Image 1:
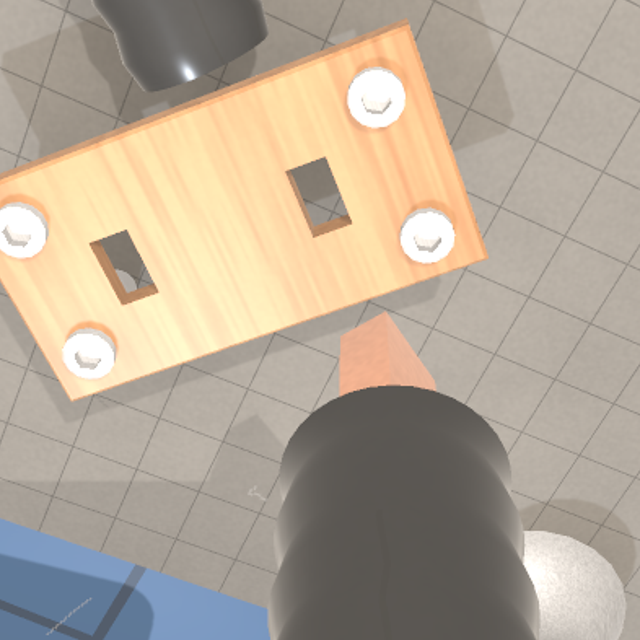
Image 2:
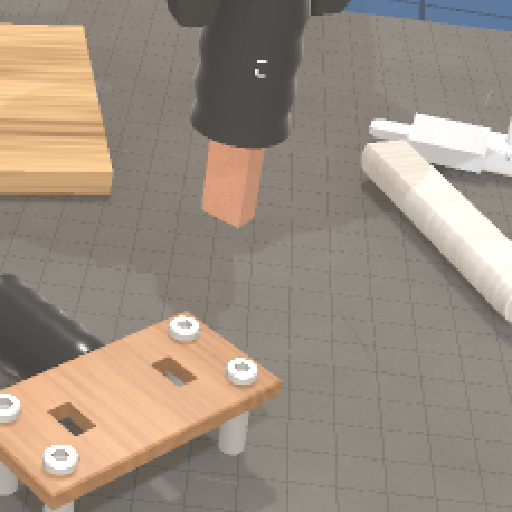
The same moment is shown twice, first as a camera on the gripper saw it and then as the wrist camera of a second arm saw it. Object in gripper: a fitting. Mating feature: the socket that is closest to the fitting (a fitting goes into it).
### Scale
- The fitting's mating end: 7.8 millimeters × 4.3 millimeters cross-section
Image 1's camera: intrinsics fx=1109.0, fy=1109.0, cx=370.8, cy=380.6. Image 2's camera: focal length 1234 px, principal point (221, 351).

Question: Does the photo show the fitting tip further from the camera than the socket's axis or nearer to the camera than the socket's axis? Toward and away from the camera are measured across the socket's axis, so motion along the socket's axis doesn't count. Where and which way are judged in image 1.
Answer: further

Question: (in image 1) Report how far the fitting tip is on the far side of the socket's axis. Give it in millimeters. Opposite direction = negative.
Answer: 1.4

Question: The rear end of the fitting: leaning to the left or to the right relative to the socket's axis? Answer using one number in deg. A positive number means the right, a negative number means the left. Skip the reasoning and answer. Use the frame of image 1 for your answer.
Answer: 0

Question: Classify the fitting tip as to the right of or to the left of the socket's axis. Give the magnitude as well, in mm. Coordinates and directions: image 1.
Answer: 6.2 mm right

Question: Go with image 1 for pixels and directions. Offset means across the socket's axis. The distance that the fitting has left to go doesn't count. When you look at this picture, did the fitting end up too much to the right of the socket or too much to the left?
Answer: right

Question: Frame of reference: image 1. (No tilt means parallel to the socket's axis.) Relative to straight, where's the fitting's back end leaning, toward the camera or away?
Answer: It's leaning away from the camera.

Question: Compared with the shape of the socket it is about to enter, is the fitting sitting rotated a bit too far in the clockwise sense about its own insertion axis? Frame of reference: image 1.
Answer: No

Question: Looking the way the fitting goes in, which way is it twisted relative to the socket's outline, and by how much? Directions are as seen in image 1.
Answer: Counterclockwise, 12°
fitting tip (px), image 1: (388, 356)
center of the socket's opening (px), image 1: (319, 197)
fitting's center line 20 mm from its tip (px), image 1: (397, 508)
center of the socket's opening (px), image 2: (174, 371)
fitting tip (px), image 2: (227, 214)
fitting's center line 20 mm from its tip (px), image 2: (242, 107)
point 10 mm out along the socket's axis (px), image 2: (178, 327)
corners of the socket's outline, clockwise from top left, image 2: (150, 364), (169, 356), (198, 378), (178, 387)
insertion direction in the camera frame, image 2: [-0.10, 0.80, 0.59]
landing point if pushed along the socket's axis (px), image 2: (208, 370)
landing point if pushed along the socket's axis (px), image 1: (377, 210)

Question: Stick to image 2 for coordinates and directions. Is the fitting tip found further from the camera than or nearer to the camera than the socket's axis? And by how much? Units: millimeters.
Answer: 1.3 mm further

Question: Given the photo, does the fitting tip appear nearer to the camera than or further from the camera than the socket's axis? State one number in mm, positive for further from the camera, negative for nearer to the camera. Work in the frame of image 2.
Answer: 1.3
